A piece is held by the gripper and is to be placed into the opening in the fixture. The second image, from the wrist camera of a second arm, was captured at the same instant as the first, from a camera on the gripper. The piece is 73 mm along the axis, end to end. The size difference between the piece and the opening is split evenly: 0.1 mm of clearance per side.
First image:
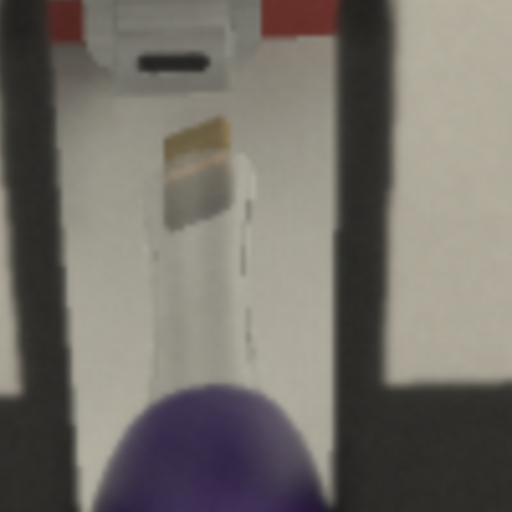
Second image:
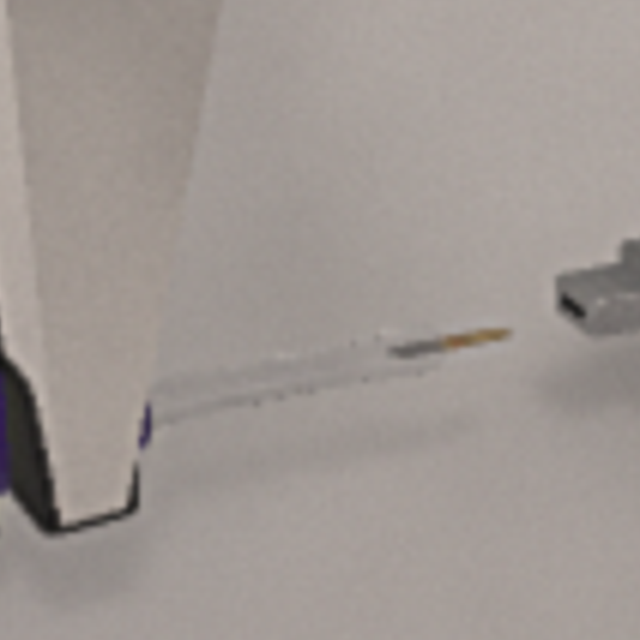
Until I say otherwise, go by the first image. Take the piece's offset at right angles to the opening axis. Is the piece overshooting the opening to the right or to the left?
right
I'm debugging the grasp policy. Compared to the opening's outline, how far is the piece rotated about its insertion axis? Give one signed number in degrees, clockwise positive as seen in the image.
-20°
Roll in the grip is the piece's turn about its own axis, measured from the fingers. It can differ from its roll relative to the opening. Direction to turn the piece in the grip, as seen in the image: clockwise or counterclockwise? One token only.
clockwise
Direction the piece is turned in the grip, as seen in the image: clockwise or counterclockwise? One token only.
counterclockwise
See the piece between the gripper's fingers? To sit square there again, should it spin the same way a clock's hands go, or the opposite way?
It should spin the same way as a clock's hands, by 20°.
